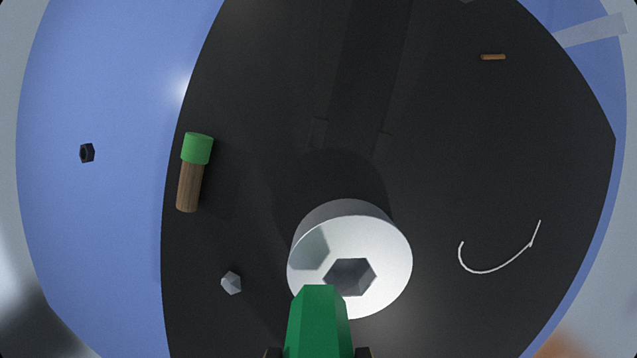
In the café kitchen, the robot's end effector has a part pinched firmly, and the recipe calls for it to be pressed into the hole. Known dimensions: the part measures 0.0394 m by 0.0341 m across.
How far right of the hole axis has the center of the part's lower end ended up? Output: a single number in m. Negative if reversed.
-0.0262
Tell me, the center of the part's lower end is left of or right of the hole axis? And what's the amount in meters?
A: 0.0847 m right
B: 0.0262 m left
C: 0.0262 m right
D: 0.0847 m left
B
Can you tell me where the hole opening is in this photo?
[350, 278]
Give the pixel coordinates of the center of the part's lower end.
[318, 301]
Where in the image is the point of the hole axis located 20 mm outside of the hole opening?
[353, 293]
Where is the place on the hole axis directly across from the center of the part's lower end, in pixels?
[354, 299]
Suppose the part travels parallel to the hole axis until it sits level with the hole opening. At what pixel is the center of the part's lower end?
[318, 280]
